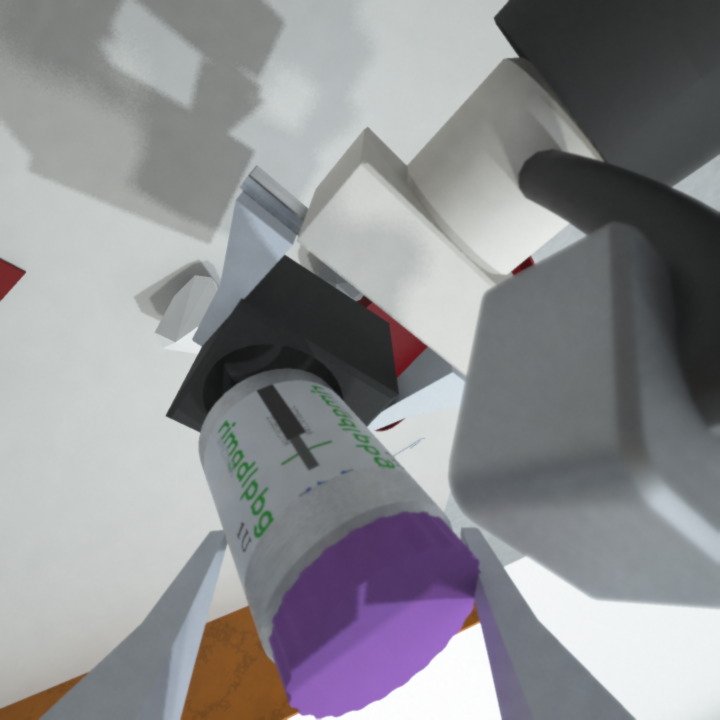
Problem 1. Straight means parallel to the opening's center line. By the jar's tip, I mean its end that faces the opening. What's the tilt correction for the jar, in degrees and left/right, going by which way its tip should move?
25° right

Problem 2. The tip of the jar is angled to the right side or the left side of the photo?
It is angled to the left side.

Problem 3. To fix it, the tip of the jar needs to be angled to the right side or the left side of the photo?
It needs to be angled to the right side.

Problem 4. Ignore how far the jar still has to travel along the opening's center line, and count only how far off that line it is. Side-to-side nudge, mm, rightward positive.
-2.0 mm

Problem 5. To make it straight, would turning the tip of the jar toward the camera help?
Yes

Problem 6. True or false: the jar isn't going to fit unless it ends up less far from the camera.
True

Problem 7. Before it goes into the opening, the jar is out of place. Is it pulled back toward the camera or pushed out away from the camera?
Pushed out
